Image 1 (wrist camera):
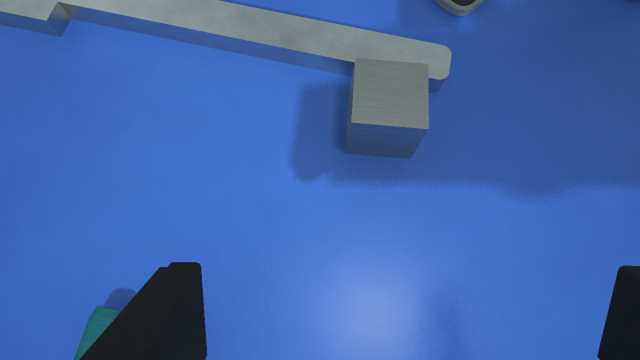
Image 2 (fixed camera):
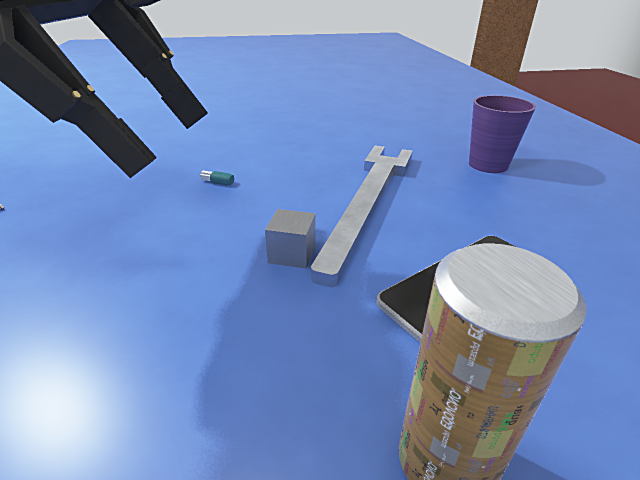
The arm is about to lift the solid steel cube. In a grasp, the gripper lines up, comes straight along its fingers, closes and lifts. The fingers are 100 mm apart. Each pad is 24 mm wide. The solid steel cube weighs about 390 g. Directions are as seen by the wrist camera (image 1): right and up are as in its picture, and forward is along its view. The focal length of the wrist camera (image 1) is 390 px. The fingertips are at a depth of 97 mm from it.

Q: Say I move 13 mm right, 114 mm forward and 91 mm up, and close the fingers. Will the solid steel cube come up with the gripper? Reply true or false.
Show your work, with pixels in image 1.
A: Open fingertips: (292, 69) and (476, 73)
Their height above the table: 24 mm
Way in: clear.
The fingers overlap it by 24 mm from their tips.
Width at the pads: 38 mm
Once gripped, the pads press on it head-on.
Weight: about 390 g
Center of mass: (384, 111)
The pads can hold that.
Answer: true
